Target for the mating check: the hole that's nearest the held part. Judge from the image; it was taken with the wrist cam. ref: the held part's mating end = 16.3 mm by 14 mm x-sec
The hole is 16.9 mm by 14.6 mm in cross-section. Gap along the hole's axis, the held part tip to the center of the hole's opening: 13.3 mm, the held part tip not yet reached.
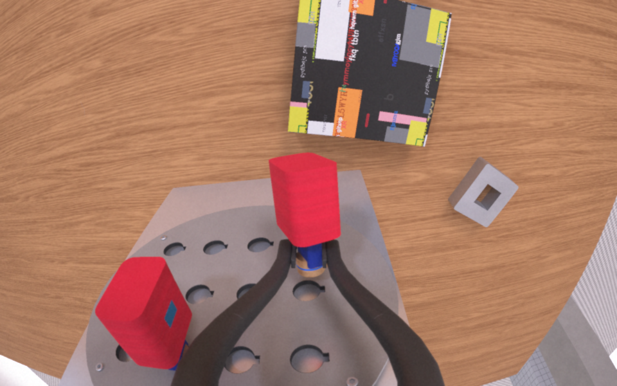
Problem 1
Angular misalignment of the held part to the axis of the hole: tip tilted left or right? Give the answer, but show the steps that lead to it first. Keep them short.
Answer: Tip at x=311, y=270
50 mm back along its center line: x=301, y=174
If it were straight, that would be at x=299, y=183
The difference has a component of 3.6 px right
At about 2.32 px/mm, that's 3.6 / 2.32 = 1.6 mm
Its tail end leans asin(1.6 / 50) = 2° that way, so its tip points left
Final answer: left
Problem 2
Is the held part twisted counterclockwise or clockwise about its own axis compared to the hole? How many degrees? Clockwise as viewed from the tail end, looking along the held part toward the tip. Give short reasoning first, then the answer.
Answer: Across its tip, its midline runs from x=297, y=274 to x=325, y=265
Matched to the hole, that would run from x=296, y=271 to x=326, y=268
So it's rolled about 23° counterclockwise
Final answer: counterclockwise, 23 degrees
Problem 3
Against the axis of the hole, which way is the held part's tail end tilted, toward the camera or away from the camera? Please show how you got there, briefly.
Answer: If it were straight, the held part would be seen about 46° from end-on
It's seen about 57° from end-on
Its tail end leans 57 - 46 = 11° away from the camera, so its tip points toward the camera
Final answer: away
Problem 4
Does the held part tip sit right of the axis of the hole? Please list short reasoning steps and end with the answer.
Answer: Tip at x=311, y=270, hole at x=306, y=290
Gap along the axis ≈ 13.3 mm
Pushed straight in, it lands at x=313, y=287
Its miss has a component of 7.4 px right
Scale that way ≈ 1.88 px/mm
Offset = 7.4 / 1.88 = 3.9 mm
Final answer: yes
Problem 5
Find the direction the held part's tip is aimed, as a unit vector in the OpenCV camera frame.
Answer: [0.09, 0.95, 0.31]
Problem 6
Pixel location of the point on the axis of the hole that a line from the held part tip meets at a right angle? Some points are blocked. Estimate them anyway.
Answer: x=303, y=272
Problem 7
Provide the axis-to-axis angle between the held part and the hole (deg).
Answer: 11 degrees
